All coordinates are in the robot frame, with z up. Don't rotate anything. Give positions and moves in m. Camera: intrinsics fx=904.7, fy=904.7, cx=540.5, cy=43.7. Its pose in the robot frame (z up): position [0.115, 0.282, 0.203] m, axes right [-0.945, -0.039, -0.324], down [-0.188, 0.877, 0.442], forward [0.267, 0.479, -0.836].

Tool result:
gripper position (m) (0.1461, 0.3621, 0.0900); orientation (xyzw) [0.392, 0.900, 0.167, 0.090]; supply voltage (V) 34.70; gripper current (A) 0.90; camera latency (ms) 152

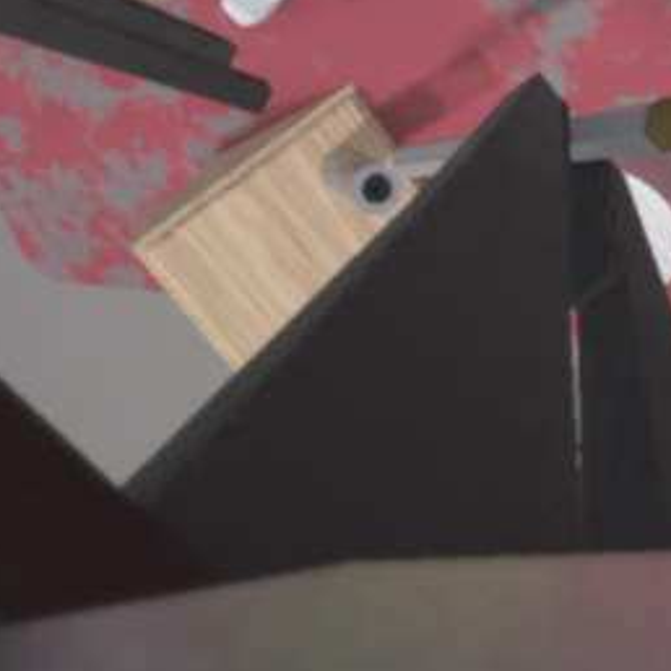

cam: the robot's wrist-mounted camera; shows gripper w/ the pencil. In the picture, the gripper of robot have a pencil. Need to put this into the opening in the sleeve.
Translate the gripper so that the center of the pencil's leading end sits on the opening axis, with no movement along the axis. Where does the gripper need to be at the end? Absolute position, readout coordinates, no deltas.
(0.1437, 0.3687, 0.0926)
